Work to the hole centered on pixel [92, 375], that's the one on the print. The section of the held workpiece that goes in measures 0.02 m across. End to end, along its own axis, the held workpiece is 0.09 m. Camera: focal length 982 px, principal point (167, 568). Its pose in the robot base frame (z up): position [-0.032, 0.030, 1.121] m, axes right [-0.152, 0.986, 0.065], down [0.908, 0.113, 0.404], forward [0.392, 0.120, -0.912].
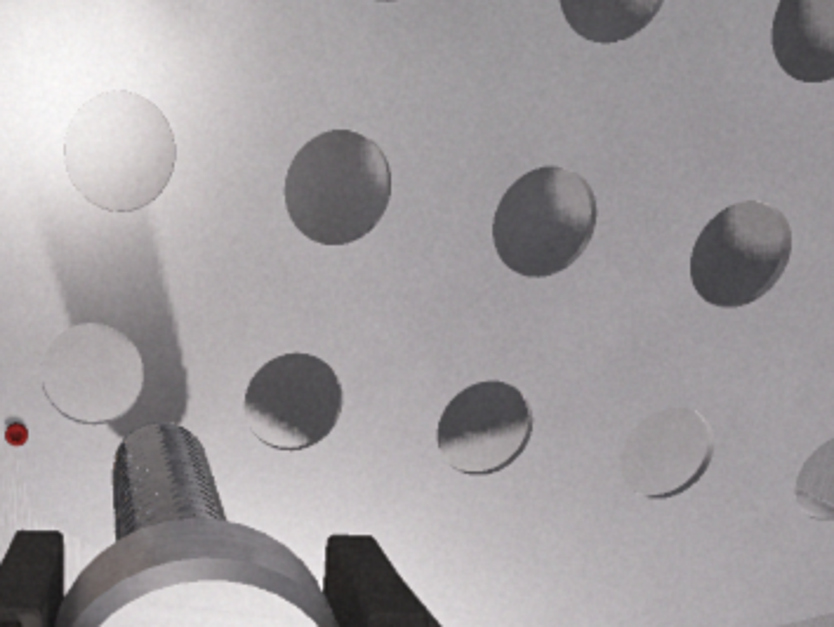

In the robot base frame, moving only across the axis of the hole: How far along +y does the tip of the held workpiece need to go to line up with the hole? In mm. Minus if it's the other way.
-15.7

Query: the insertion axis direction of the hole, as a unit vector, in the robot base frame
[0.00, 0.00, -1.00]

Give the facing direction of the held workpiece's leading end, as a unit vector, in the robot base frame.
[-0.02, 0.00, -1.00]

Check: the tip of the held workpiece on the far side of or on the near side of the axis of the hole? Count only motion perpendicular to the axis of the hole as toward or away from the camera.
Far side

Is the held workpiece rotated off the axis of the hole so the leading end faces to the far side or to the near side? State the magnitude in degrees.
Near side, 1 degree

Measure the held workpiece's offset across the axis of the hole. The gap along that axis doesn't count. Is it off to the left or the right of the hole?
right

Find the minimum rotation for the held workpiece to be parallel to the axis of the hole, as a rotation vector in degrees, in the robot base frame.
[0, -1, 0]

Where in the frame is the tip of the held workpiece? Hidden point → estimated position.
(159, 466)

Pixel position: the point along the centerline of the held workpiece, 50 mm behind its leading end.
(178, 568)

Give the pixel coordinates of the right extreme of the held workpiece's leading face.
(203, 462)

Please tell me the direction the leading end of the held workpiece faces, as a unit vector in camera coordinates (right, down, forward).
[-0.07, -0.42, 0.91]

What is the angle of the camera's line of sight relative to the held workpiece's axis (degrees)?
19 degrees

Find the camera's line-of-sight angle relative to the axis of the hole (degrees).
13 degrees

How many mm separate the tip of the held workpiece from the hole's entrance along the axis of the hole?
Can't tell exactly from nearly end-on: about 0 to 20 mm. A side view would help.

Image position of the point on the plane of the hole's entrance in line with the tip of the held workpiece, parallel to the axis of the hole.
(157, 451)
